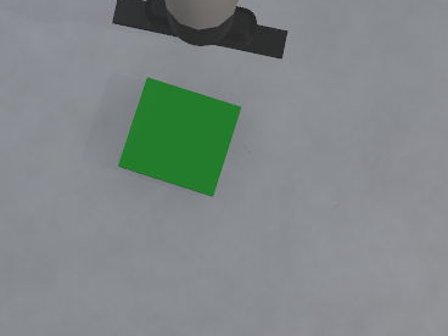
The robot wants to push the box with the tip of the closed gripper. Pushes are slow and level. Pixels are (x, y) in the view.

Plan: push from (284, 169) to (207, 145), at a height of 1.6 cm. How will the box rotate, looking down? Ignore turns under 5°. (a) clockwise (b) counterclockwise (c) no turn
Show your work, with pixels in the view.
In the view, it goes mostly left.
The center of mass is at (180, 137).
The push's line passes through the center of mass.
Pushing left, through the center of mass, slides it with almost no turn.
Answer: c
